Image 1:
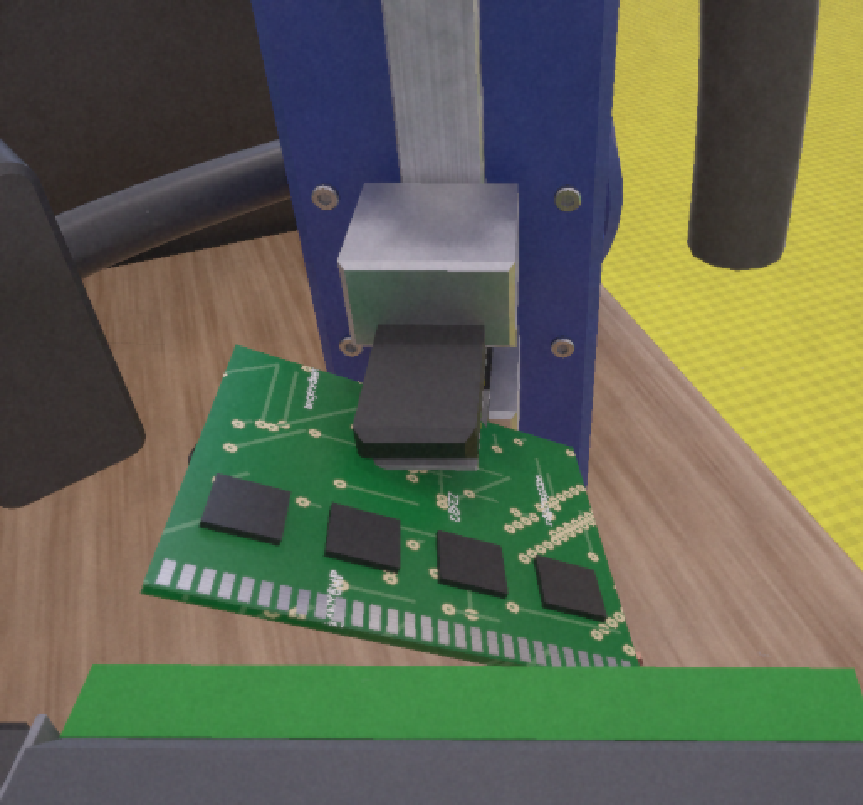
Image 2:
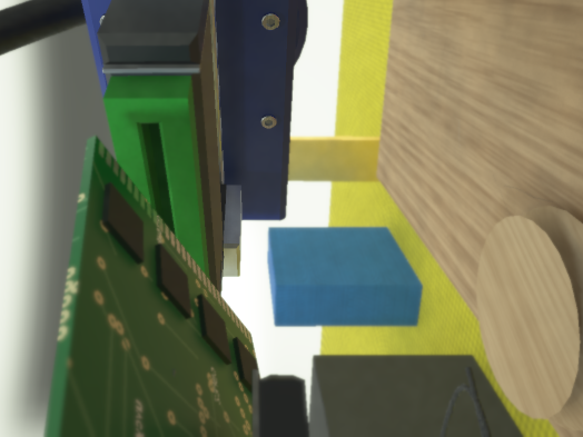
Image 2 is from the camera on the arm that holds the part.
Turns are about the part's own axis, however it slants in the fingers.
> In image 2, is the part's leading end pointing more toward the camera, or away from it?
Away

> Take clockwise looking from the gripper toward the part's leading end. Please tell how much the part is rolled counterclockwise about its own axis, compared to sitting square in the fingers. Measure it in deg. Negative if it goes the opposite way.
+25

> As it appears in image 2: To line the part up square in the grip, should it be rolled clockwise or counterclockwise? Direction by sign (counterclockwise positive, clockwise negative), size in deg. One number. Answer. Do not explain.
-25

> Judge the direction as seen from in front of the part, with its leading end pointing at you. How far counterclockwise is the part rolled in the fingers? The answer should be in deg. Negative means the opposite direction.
-25
